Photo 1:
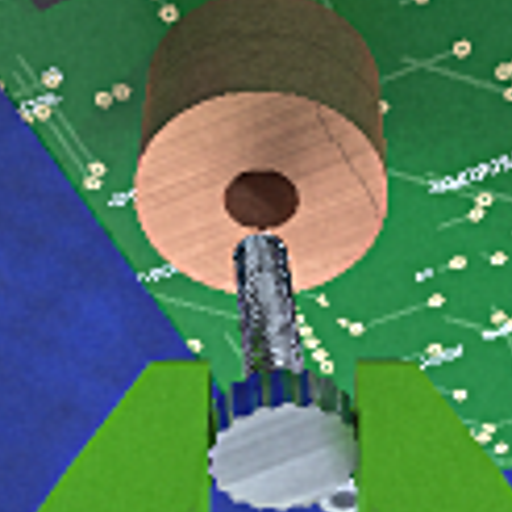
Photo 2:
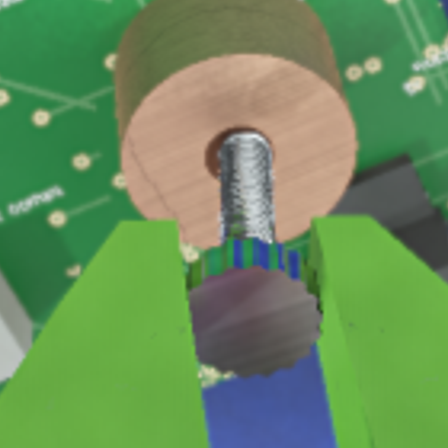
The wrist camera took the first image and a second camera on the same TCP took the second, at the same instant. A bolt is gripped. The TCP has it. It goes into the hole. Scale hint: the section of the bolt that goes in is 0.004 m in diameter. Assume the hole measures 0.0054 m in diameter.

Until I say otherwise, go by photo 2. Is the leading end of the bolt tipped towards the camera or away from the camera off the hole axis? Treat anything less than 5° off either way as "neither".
neither
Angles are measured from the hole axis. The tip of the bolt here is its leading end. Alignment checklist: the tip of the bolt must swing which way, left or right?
left
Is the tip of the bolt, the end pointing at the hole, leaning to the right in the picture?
Yes
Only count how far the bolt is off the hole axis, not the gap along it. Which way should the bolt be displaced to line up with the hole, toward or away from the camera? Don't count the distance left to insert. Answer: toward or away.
away
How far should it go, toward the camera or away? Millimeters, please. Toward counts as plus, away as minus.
-2.2 mm
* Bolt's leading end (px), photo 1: (260, 252)
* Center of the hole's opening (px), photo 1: (261, 200)
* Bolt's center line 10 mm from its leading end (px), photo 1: (271, 349)
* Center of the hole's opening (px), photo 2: (239, 156)
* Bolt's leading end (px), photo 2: (245, 153)
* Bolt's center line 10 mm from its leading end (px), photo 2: (247, 233)
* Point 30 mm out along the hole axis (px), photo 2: (288, 416)
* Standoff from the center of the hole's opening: 3.1 mm
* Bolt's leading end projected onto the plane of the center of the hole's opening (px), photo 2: (241, 131)
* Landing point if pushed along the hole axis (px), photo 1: (260, 224)
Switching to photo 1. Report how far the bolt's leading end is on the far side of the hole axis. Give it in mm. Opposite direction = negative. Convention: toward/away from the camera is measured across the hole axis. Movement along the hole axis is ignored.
2.2
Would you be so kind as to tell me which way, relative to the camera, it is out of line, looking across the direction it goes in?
Away from the camera
